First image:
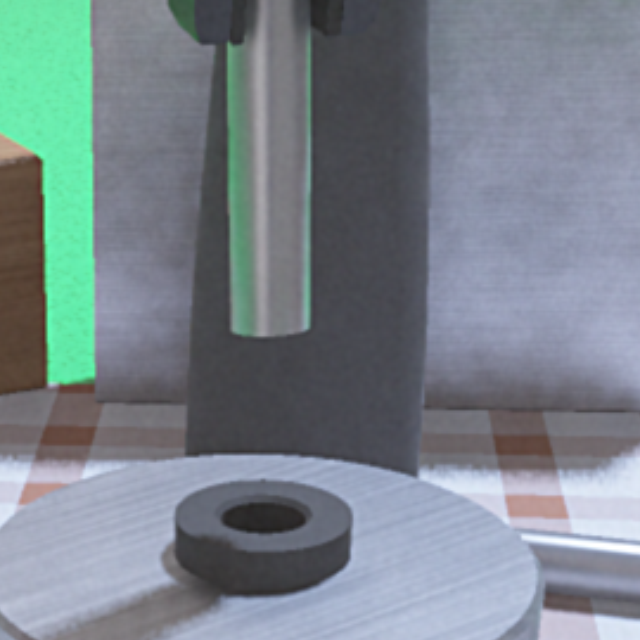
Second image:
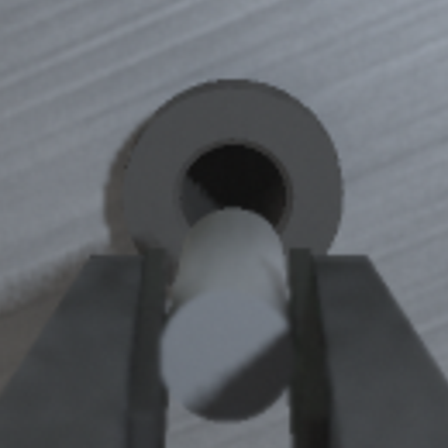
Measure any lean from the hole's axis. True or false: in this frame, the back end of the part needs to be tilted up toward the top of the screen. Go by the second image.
False

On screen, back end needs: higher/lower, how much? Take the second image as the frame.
Lower, 7°

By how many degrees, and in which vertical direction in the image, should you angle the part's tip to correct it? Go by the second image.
7° up
